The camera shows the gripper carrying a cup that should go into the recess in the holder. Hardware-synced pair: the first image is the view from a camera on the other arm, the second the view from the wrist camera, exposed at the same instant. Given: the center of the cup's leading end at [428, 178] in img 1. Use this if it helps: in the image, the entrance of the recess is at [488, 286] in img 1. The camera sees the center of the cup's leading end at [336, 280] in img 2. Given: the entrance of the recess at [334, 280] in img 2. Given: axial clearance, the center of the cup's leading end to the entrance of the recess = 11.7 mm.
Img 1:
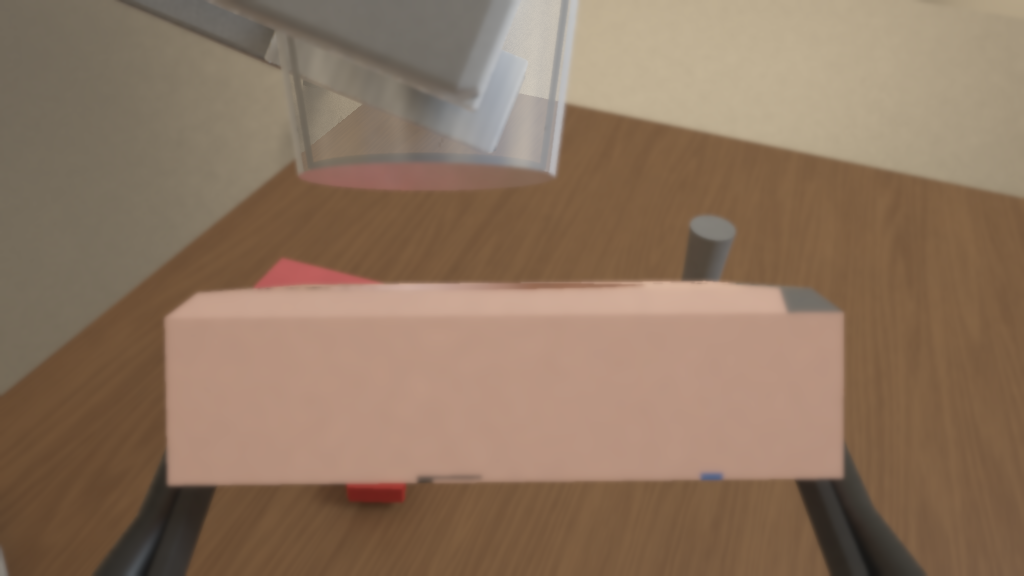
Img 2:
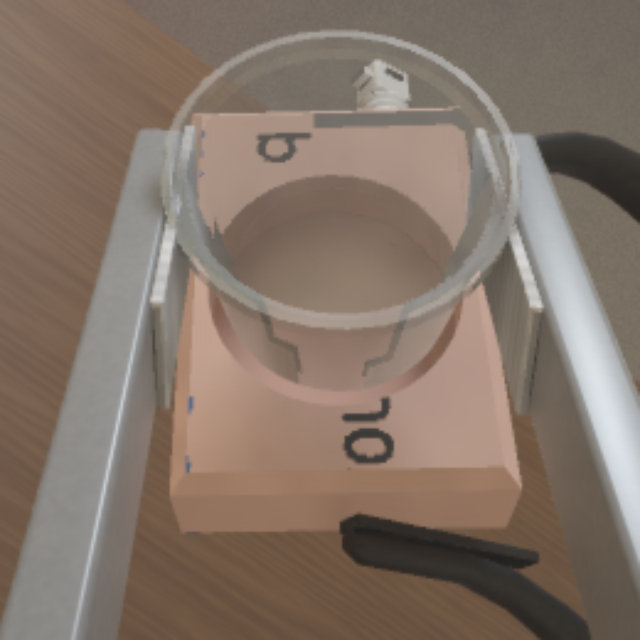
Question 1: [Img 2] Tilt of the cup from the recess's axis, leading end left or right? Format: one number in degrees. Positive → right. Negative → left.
0
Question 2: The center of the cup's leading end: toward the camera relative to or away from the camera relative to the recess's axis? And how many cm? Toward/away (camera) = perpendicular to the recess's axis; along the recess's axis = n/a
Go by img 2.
Toward, 0.64 cm
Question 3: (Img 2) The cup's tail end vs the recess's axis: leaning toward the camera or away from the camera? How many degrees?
0°
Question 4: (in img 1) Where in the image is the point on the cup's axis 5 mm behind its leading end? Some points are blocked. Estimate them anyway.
[428, 132]
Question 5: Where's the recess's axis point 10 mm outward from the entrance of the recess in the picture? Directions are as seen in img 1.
[487, 194]
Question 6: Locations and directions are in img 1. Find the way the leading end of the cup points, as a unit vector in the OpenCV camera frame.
[0.01, 1.00, 0.02]
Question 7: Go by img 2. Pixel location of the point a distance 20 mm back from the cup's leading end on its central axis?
[338, 187]
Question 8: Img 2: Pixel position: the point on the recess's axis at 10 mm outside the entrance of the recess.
[335, 241]
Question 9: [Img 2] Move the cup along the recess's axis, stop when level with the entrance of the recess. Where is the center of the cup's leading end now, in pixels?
[335, 325]
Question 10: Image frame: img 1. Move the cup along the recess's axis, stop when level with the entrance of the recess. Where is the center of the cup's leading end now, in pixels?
[429, 286]
